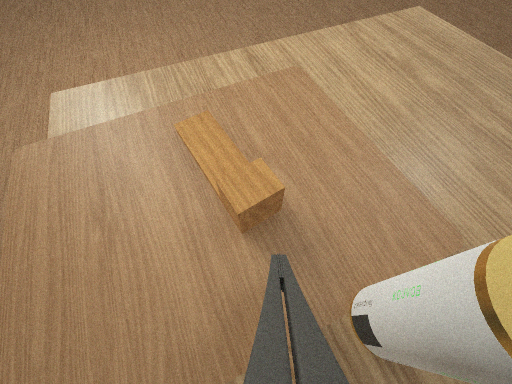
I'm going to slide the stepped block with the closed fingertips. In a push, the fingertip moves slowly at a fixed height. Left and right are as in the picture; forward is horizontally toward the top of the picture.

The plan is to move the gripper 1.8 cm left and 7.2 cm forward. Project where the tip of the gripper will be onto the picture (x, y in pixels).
[255, 185]

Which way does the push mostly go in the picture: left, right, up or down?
up

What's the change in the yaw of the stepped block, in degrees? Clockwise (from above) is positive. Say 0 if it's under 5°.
-6

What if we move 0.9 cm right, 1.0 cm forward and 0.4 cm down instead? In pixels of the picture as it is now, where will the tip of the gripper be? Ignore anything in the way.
[288, 249]
